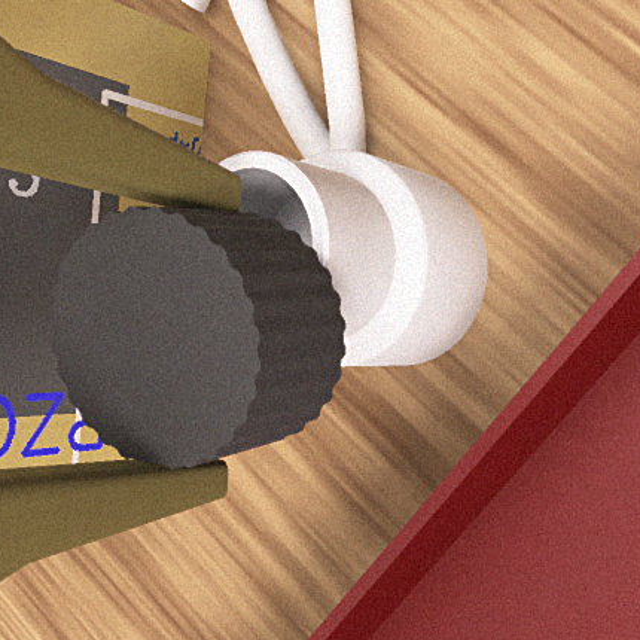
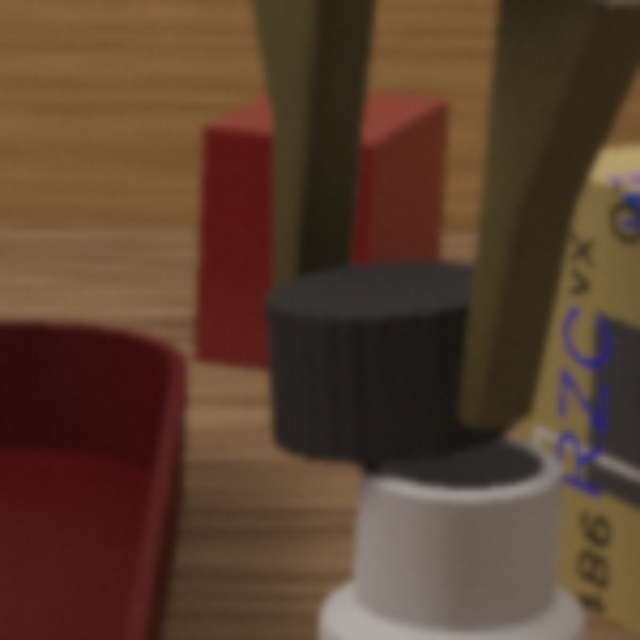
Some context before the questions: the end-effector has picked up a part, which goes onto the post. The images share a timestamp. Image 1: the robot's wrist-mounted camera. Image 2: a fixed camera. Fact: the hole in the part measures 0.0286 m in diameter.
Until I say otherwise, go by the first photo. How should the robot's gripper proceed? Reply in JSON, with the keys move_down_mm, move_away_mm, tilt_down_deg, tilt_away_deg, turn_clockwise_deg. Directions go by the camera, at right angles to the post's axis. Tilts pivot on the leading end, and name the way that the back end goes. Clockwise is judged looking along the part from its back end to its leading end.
{"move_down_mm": -12.4, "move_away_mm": 1.9, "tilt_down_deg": -5, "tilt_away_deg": 3, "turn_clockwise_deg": 0}
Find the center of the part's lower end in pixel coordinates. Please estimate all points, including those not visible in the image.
(246, 330)
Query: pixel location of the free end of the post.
(250, 245)
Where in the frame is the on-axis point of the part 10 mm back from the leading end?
(201, 335)
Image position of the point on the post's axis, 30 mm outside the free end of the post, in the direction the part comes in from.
(83, 220)
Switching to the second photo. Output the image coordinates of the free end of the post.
(462, 463)
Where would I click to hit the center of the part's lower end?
(396, 428)
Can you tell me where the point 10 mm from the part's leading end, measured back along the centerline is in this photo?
(392, 358)
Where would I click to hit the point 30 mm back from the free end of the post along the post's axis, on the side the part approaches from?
(474, 249)
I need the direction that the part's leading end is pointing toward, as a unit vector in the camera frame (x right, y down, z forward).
[0.04, 1.00, 0.07]
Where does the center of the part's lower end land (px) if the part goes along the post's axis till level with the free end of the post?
(395, 442)
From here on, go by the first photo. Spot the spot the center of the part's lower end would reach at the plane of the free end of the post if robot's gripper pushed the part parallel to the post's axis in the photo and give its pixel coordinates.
(255, 330)
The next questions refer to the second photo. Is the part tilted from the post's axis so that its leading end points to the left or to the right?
right
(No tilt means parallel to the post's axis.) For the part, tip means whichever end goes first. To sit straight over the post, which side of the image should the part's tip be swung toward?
Left
